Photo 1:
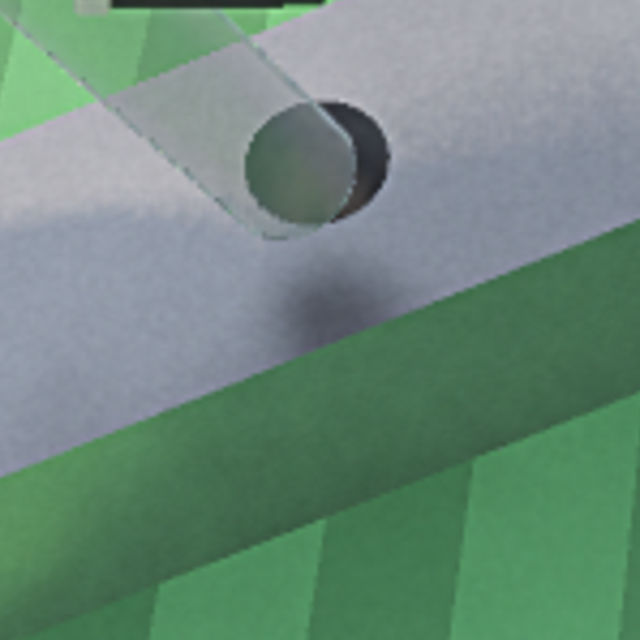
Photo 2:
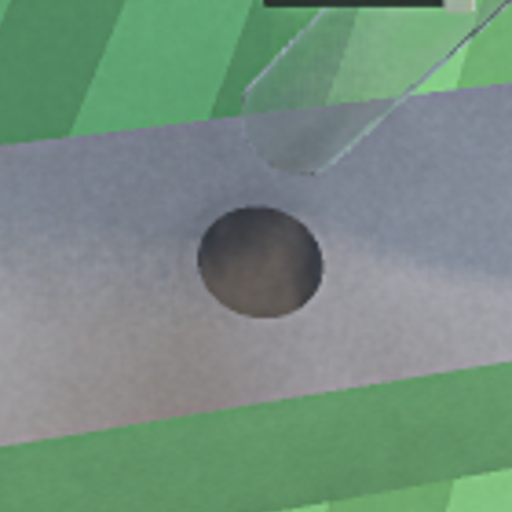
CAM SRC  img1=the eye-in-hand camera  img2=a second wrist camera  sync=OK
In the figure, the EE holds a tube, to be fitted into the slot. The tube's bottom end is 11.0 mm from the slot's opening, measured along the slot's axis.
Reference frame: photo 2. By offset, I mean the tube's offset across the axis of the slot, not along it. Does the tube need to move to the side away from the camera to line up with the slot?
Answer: No
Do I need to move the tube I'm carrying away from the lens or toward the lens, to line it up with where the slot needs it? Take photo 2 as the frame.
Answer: I need to move it toward the lens.
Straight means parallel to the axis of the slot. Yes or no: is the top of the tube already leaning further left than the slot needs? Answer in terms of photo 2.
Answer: no
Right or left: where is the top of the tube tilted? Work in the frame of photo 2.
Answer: right
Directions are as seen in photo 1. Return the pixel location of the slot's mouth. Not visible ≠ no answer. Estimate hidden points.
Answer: x=316, y=162
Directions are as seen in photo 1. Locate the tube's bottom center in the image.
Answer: x=298, y=182
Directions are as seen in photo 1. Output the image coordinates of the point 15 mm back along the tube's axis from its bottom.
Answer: x=203, y=94
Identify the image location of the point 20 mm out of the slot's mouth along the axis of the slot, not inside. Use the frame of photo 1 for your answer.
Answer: x=277, y=29
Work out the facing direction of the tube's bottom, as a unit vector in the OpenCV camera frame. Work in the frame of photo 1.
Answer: [0.58, 0.43, 0.69]
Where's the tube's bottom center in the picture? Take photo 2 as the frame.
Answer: x=287, y=127
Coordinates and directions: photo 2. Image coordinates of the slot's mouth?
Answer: x=260, y=261
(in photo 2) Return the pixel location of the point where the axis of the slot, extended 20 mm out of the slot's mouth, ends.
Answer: x=294, y=155
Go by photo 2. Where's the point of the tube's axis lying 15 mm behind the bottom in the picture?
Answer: x=367, y=51
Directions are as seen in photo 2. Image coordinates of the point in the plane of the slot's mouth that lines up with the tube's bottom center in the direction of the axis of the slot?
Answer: x=270, y=186
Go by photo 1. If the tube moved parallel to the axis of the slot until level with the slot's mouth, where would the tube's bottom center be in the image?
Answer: x=319, y=251
